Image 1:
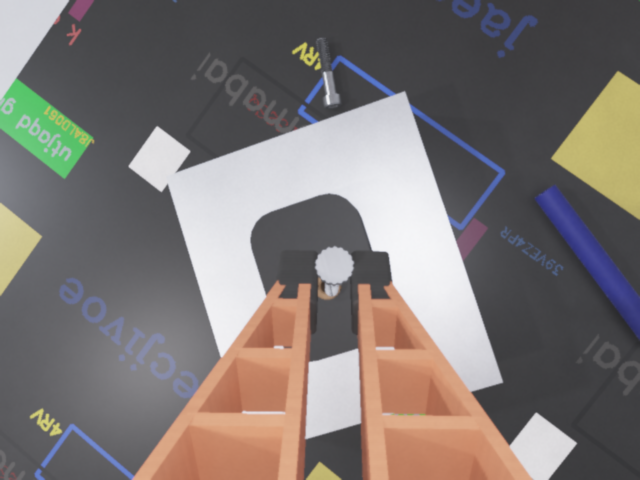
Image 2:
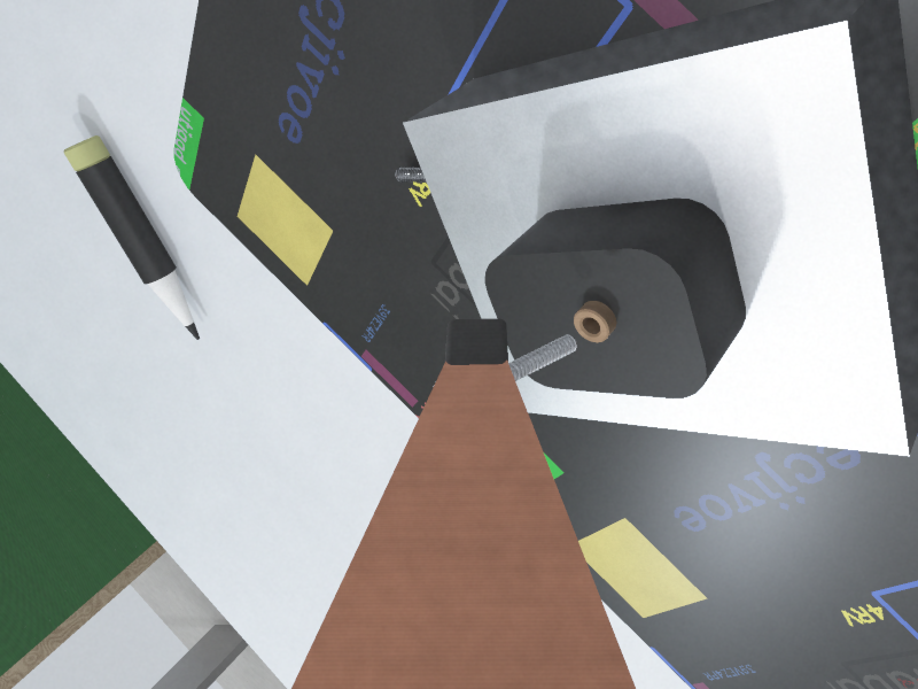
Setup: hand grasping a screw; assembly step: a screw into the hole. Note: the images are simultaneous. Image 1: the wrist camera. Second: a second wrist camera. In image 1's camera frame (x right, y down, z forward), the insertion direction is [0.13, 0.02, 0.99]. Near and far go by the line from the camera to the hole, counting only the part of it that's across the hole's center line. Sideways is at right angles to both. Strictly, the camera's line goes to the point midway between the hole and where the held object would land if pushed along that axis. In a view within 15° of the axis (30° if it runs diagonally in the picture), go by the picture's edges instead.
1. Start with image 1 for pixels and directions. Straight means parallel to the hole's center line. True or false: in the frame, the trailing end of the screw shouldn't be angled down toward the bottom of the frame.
False
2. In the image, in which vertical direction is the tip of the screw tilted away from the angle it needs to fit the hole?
Down
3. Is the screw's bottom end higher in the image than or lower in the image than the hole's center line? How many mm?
lower, 1 mm
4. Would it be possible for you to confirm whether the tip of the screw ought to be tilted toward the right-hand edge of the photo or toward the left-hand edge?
It ought to be tilted toward the right-hand edge.
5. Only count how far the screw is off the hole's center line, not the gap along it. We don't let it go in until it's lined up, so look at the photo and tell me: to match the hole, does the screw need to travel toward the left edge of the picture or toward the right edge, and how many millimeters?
Toward the left edge, 3 mm
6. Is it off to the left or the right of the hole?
right
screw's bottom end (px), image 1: (331, 290)
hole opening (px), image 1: (326, 286)
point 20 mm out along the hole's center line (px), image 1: (318, 290)
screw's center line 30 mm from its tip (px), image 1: (334, 267)
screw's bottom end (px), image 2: (570, 342)
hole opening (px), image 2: (590, 326)
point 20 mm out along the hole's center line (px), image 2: (543, 379)
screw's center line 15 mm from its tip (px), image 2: (518, 369)
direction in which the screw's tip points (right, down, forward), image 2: [0.77, -0.35, 0.53]
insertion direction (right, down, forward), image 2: [0.58, -0.55, 0.60]
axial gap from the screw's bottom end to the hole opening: 10 mm
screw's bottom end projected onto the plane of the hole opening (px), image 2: (592, 318)
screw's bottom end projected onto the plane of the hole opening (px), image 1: (334, 288)
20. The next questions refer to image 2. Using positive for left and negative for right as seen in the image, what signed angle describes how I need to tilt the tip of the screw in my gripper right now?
17°
